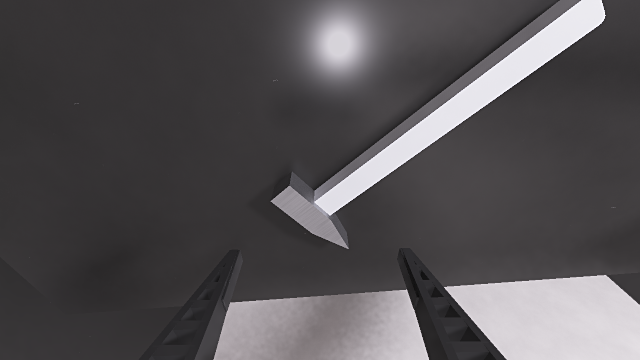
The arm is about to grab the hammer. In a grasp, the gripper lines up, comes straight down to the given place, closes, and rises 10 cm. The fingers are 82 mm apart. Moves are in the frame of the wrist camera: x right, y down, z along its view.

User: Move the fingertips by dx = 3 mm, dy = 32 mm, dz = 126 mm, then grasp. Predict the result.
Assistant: The fingers miss it, and close on air.

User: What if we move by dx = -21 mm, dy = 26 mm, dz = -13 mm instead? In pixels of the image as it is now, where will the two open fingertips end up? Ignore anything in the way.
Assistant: (189, 318) and (362, 316)

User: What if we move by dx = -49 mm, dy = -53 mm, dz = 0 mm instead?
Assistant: (147, 154) and (304, 153)

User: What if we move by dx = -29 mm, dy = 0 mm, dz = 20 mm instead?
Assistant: (203, 245) and (340, 244)

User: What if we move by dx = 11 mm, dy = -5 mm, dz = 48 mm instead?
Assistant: (277, 228) and (392, 226)

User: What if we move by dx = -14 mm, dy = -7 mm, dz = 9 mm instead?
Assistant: (222, 237) and (368, 235)

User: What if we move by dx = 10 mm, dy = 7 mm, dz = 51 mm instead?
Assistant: (276, 243) and (390, 242)

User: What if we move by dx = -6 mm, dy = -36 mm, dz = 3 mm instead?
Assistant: (231, 187) and (384, 185)
